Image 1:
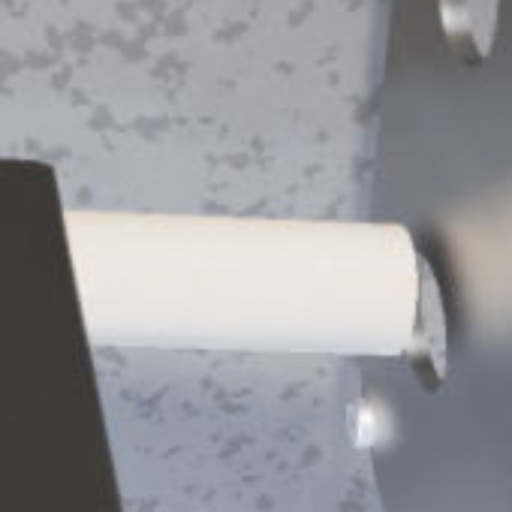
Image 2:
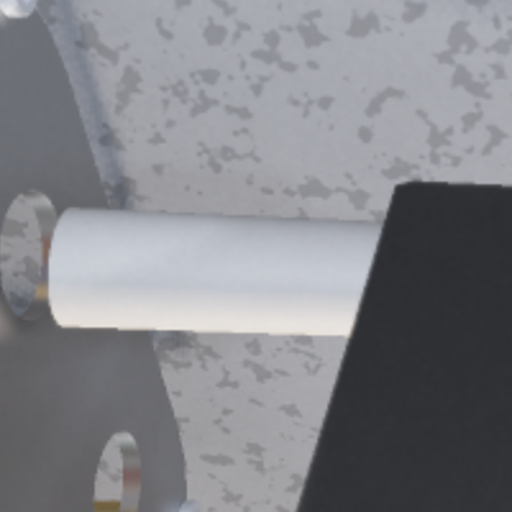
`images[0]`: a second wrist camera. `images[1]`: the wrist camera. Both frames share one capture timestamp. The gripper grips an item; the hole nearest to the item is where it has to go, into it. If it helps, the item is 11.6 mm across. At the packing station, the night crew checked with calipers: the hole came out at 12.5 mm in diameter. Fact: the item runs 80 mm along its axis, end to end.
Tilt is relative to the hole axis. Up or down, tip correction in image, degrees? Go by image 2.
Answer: Down 2°

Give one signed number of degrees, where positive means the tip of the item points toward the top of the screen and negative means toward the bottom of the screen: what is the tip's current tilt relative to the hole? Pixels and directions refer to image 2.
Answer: 2

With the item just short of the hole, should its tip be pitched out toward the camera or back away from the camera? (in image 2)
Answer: Back away from the camera

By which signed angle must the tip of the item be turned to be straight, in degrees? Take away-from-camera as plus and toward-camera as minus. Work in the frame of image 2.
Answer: +7°

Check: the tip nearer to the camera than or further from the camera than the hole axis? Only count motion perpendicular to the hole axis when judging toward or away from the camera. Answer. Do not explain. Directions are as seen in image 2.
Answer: further

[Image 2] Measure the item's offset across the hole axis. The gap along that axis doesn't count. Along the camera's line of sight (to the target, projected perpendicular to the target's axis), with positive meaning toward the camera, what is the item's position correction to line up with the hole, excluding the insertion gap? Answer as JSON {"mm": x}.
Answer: {"mm": 2.9}

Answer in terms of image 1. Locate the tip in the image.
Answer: [395, 289]

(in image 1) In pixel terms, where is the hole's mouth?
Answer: [422, 321]

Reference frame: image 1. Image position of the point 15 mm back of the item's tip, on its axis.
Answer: [229, 283]

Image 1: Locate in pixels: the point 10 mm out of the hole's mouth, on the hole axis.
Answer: [312, 332]

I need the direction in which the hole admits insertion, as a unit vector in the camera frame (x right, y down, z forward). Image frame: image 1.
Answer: [0.99, -0.09, 0.11]

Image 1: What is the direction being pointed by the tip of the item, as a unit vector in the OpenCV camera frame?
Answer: [0.99, 0.05, 0.11]

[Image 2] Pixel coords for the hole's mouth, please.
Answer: [32, 255]

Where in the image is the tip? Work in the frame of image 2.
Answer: [68, 266]

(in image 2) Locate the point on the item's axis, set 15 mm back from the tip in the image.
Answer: [227, 273]

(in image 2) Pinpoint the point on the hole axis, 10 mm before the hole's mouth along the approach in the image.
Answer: [137, 254]

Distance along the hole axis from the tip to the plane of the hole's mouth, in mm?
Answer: 2.2 mm

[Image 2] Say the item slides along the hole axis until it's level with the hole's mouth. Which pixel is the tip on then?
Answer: [46, 266]

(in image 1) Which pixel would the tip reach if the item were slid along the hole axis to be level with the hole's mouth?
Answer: [419, 287]
